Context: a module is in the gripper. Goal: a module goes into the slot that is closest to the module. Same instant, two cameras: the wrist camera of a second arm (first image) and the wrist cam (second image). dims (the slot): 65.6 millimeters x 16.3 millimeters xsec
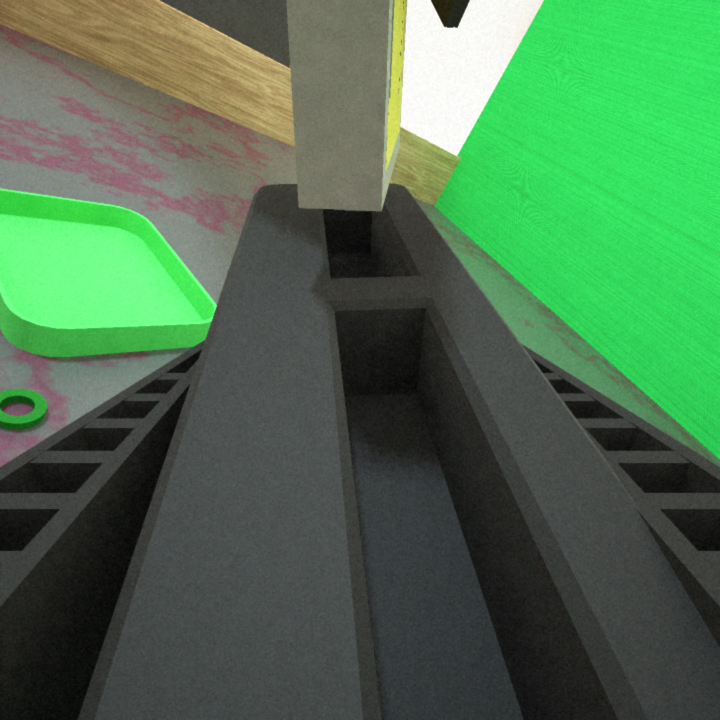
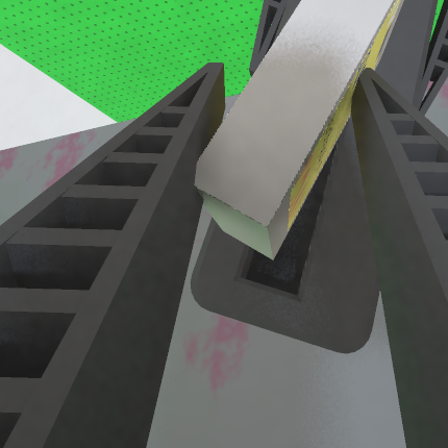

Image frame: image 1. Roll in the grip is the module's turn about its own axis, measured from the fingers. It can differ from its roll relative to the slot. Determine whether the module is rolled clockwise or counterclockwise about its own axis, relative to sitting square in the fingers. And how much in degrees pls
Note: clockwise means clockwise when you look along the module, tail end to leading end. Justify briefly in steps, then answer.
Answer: Across its leading end, its midline runs from (330, 169) to (392, 171)
Square in the fingers, that would run from (331, 172) to (390, 168)
So it's rolled about 27° clockwise
Answer: Clockwise, 27°
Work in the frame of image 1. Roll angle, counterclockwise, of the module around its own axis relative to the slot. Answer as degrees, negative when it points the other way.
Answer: -13
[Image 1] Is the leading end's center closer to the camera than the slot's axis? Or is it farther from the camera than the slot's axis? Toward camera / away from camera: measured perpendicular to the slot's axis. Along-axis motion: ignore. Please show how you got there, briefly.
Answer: Image 1: leading end at (361, 170), slot at (356, 222)
Image 2: leading end at (307, 138), slot at (302, 170)
Let g be the gap along the axis, d the offset away from image 1's camera, and s the offset to the right in image 1
s ≈ 0.9 mm
In image 1 it looks 11.5 mm out along the axis: 0.95 g + 0.3 d = 11.5
In image 2 it looks 8.8 mm out along the axis: 0.26 g - 0.94 d + 0.22 s = 8.8
Solving: g = 13.8 mm, d = -5.3 mm
Answer: Closer
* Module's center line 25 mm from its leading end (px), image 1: (362, 37)
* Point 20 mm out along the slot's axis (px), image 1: (357, 136)
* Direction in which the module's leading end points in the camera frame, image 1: [-0.01, 0.83, 0.56]
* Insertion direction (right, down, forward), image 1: [-0.01, 0.83, 0.56]
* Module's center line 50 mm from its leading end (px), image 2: (321, 49)
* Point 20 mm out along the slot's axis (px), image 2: (305, 150)
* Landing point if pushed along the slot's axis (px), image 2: (305, 153)
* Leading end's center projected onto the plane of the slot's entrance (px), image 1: (360, 229)
